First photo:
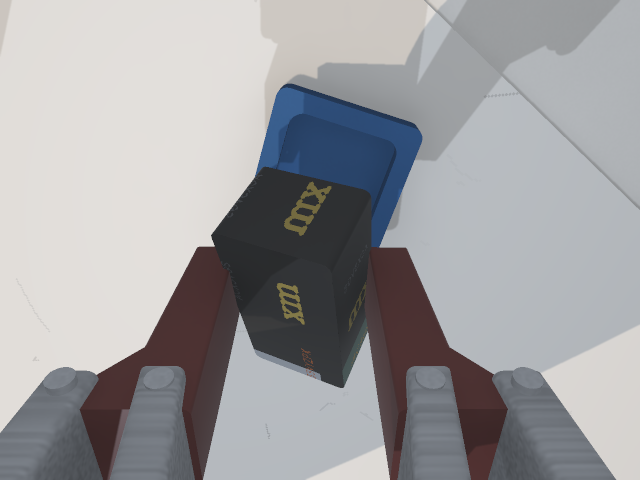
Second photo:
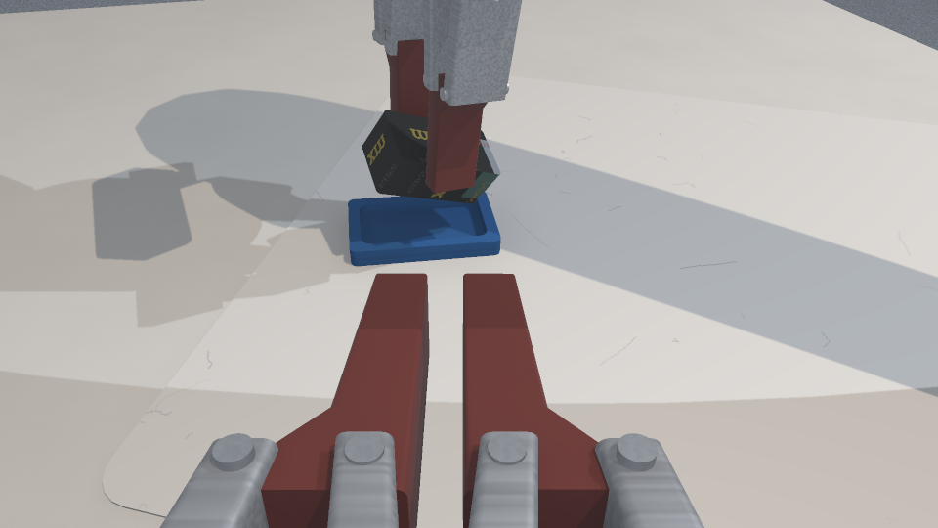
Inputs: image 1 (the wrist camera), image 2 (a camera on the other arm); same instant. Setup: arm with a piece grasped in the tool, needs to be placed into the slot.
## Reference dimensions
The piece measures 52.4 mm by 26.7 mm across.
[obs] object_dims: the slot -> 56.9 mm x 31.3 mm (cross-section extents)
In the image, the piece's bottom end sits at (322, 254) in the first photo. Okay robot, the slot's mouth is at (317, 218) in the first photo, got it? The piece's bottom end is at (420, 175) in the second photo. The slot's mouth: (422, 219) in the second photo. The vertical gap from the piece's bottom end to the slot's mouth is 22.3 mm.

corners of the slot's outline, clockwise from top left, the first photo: (292, 109), (400, 144), (337, 308), (244, 282)
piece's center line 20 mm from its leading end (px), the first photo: (288, 316)
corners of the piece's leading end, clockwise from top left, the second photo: (360, 144), (457, 159), (475, 204), (377, 193)
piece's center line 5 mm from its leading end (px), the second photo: (425, 168)
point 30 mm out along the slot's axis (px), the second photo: (420, 162)
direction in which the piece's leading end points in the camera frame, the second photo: [-0.54, 0.54, 0.65]
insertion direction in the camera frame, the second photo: [-0.03, 0.78, 0.63]
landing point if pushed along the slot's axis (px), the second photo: (421, 216)
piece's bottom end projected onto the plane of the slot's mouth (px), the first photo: (325, 220)

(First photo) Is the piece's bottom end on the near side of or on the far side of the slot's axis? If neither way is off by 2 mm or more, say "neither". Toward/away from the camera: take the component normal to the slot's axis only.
neither

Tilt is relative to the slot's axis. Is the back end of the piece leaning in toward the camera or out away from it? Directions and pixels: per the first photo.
away

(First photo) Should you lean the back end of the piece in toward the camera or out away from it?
toward

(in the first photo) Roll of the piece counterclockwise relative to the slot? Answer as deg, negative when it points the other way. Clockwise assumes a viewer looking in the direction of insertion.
16.5

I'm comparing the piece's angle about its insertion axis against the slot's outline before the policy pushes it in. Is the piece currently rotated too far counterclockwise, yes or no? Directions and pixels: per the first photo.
Yes.

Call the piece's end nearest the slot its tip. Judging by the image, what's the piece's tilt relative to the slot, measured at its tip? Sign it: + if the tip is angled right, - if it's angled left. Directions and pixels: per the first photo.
19.9°

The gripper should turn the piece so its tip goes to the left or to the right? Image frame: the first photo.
So the tip goes to the left.

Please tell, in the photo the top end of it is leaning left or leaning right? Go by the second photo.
right

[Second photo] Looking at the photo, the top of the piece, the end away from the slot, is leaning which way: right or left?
right
